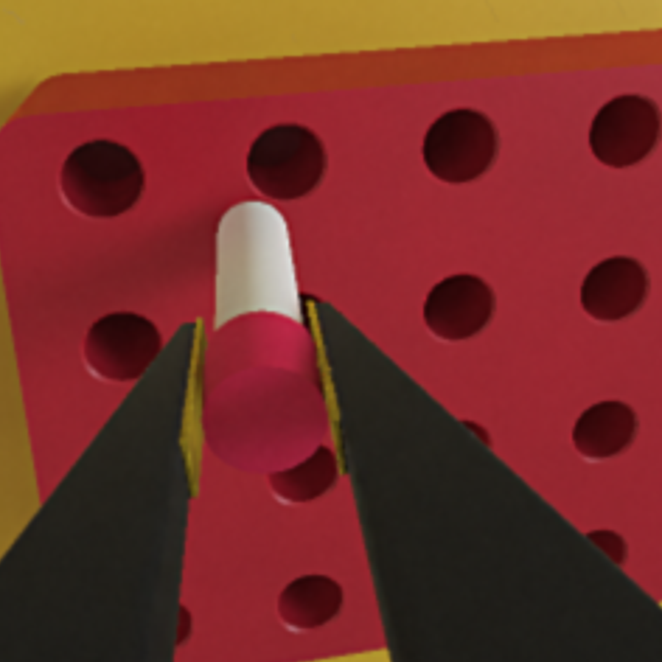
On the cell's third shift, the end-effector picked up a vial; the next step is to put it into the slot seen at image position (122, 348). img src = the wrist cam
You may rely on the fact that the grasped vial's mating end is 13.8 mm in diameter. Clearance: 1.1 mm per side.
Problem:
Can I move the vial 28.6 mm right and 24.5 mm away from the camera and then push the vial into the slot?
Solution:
Not yet. That move goes the wrong way. Tilt the vial's rear end 5.1 degrees right and 3.4 degrees towards the camera, pivoting on its leading end. Shift the vial 28.6 mm left and 24.5 mm away from the camera. Then guide it straight in.
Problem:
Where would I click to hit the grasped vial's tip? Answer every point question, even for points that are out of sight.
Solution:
[252, 231]
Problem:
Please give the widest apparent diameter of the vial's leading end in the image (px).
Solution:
61 px
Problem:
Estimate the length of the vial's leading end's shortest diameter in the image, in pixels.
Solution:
56 px
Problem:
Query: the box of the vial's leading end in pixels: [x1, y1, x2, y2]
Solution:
[221, 203, 282, 259]
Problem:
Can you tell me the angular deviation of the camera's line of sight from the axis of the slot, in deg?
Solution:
27.1 degrees
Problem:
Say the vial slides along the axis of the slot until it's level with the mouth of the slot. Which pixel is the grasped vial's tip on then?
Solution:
[250, 226]
